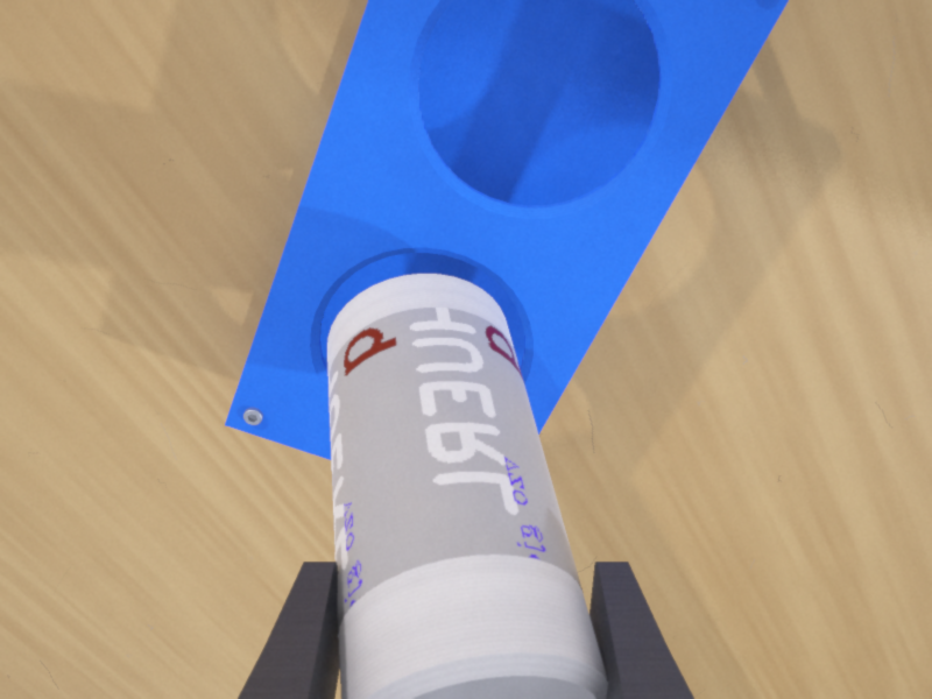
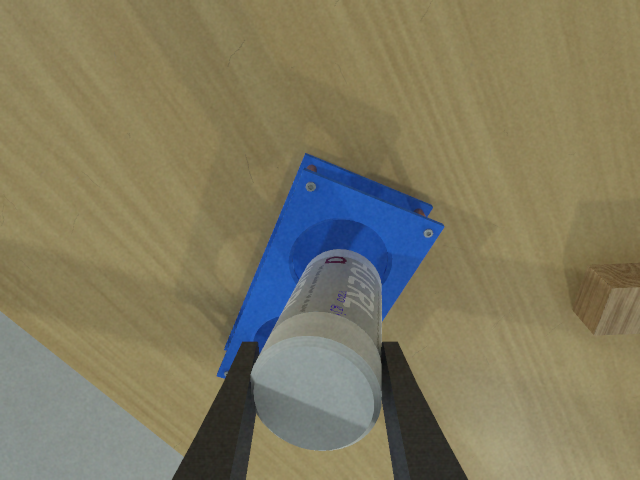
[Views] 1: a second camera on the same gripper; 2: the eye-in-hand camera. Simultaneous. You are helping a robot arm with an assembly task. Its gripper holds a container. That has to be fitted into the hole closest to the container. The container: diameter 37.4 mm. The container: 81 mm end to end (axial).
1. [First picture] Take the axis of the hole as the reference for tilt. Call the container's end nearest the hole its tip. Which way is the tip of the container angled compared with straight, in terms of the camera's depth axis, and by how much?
Toward the camera, 12°

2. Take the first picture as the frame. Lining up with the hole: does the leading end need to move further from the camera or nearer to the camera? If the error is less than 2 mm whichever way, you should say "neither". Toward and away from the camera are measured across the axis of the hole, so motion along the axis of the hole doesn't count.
Further

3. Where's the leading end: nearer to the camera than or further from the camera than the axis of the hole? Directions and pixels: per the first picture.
Nearer

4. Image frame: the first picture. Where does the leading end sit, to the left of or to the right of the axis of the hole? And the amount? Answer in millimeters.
1.1 mm left

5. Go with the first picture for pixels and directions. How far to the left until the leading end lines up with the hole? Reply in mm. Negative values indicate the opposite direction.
-1.1

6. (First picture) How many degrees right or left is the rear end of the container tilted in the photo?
10° right.

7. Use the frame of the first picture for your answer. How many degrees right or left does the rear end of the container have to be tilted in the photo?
10° left.
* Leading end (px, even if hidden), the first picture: (417,339)
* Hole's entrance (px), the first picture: (422,351)
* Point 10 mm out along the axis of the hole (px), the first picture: (419,374)
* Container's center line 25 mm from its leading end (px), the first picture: (432,428)
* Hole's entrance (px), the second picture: (340,263)
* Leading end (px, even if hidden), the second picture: (341,285)
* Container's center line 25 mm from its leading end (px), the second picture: (335,309)
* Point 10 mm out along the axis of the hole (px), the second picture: (341,275)
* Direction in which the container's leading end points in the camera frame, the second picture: [0.15, -0.28, 0.95]
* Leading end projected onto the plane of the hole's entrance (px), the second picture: (340,276)
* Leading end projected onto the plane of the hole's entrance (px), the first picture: (419,321)
